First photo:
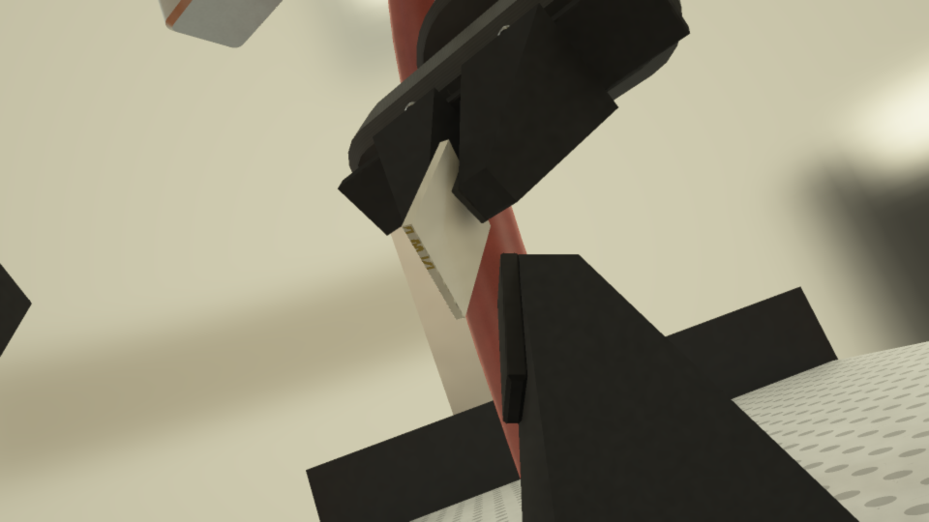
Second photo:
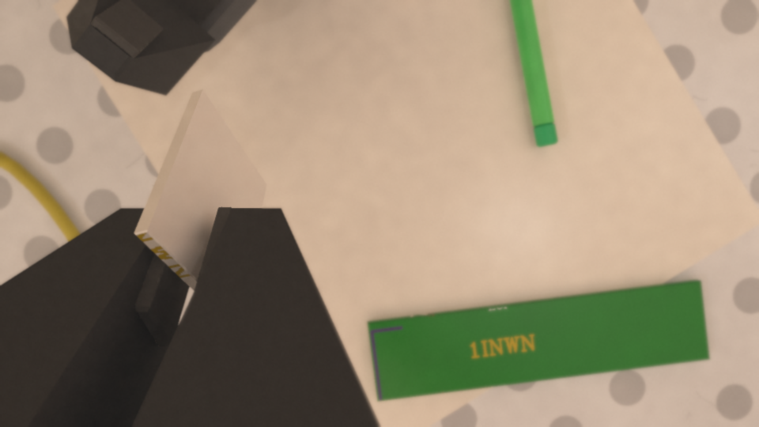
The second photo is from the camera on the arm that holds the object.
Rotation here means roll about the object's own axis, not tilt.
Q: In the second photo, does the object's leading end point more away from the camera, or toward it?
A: Away
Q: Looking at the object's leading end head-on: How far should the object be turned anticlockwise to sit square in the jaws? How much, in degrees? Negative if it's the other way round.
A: 17.7
